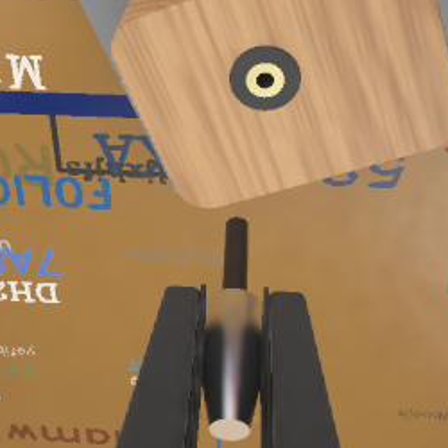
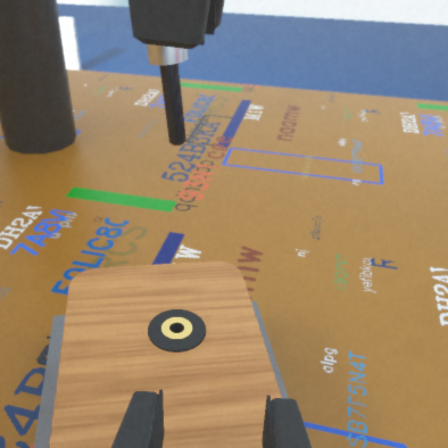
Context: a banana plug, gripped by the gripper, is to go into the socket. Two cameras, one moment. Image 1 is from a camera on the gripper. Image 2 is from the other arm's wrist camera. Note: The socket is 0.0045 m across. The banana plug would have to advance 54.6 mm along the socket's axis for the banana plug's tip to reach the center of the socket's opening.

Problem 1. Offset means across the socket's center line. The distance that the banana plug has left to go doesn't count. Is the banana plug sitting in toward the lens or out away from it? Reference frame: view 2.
out
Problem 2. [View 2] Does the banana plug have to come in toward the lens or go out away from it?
in
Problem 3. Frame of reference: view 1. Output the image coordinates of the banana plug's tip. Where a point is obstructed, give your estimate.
(237,222)
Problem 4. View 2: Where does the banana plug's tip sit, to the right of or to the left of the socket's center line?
right
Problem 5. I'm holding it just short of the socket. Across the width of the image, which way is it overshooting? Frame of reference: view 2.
To the right.
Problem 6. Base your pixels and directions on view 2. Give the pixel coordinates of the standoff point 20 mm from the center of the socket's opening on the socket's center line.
(176,275)
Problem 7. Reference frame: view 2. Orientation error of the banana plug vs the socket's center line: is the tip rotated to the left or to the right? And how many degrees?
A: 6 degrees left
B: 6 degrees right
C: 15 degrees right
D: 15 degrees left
B
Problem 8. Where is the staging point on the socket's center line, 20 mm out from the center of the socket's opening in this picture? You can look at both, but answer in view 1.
(266,121)
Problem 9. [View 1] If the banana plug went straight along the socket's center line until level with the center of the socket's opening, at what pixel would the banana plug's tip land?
(241,82)
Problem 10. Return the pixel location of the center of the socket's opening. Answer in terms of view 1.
(265,80)
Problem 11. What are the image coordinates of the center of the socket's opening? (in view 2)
(176,327)
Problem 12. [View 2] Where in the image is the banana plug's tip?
(177,143)
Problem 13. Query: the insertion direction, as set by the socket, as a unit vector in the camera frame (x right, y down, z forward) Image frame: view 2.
[0.00, 0.77, 0.64]
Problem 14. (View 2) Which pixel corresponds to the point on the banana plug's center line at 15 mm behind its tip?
(170,75)
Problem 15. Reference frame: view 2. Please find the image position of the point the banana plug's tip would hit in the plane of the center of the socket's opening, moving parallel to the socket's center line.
(179,314)
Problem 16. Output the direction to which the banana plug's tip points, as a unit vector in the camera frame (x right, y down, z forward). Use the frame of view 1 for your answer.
[0.07, -0.62, 0.78]
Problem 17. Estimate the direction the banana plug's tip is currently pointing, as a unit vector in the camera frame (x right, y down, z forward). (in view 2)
[0.10, 0.78, 0.62]
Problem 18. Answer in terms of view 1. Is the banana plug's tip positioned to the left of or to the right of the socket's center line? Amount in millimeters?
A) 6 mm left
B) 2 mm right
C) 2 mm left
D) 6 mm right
A
